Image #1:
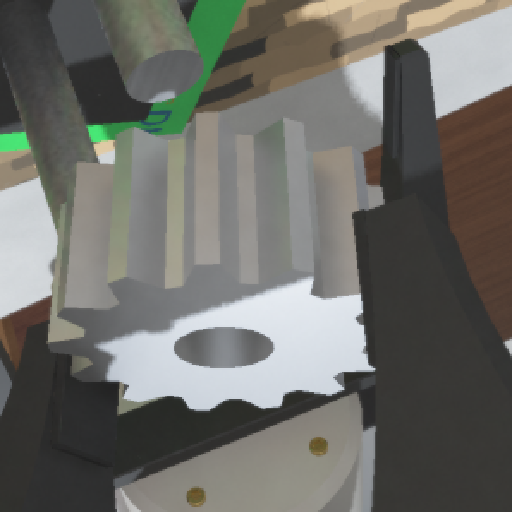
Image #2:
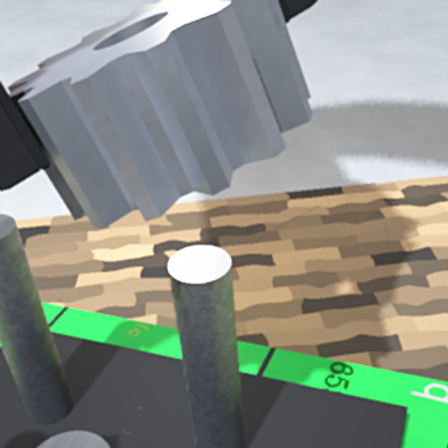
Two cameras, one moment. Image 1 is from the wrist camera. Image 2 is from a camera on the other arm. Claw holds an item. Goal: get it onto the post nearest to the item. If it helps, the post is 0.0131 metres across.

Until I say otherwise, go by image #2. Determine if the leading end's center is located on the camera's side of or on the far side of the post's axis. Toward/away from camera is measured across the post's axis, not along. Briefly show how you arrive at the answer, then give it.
Image #2: leading end at (188, 152), post at (199, 263)
Image #1: leading end at (221, 211), post at (165, 76)
Let g be the gap along the axis, d the offset away from image #2's camera, and s the offset to the right in image #2
s ≈ 0.3 mm
In image #2 it looks 20.1 mm out along the axis: 0.81 g + 0.58 d = 20.1
In image #1 it looks 21.6 mm out along the axis: 0.83 g - 0.56 d + 0.04 s = 21.6
Solving: g = 25.4 mm, d = -0.9 mm
Final answer: camera's side
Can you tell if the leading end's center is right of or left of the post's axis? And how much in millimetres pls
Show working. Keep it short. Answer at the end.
Leading end at (188, 152), post at (199, 263)
Gap along the axis ≈ 25.4 mm
Pushed straight on, it lands at (201, 266)
Its miss has a component of 1.4 px right
Scale that way ≈ 4.84 px/mm
Offset = 1.4 / 4.84 = 0.3 mm
Final answer: right, 0.3 mm
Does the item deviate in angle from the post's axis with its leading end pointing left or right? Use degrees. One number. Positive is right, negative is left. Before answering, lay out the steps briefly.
Leading end at (188, 152)
20 mm back along its center line: (137, 44)
If it were straight, that would be at (175, 38)
The difference has a component of 39.5 px left
At about 6.16 px/mm, that's 39.5 / 6.16 = 6.4 mm
Its rear end leans asin(6.4 / 20) = 19° that way, so its leading end points right
Final answer: 19
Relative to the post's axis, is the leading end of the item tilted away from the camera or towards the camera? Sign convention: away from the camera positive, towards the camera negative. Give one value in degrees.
-8
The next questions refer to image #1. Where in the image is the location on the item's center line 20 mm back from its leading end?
(223, 333)
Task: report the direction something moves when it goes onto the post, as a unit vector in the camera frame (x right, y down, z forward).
[-0.34, -0.83, 0.44]
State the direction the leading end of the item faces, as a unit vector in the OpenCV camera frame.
[-0.01, -0.84, 0.54]
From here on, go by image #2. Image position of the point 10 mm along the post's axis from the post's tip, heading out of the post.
(195, 222)
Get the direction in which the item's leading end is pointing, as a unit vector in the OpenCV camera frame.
[0.38, 0.76, 0.53]
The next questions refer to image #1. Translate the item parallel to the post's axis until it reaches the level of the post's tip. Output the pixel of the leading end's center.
(167, 79)
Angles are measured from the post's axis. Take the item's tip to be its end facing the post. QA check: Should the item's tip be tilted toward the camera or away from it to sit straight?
The tip should be tilted 9° toward the camera.
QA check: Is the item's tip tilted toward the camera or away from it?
The tip is tilted 9° away from the camera.
